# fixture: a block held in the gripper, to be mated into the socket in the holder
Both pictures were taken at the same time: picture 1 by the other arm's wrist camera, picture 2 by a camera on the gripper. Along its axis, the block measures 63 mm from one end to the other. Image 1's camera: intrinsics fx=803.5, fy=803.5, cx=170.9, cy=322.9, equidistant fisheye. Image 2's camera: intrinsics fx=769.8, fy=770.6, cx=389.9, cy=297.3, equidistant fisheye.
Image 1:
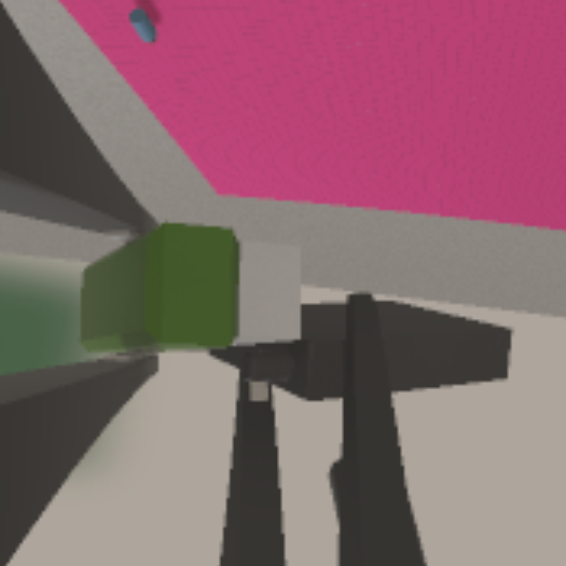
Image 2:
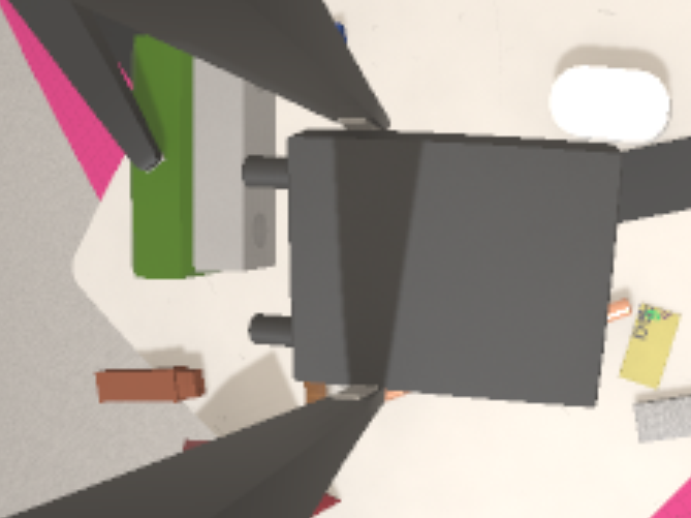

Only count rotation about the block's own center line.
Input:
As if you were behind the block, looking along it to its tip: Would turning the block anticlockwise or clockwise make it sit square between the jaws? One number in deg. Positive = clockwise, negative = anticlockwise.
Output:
17
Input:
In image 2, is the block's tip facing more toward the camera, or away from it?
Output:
away
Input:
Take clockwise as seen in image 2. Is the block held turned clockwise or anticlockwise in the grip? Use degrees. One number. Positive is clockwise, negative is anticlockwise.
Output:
-17
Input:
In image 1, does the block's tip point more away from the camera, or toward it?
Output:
toward
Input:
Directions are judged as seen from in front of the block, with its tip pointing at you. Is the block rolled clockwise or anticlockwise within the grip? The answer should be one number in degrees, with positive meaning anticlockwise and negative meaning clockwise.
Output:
-17
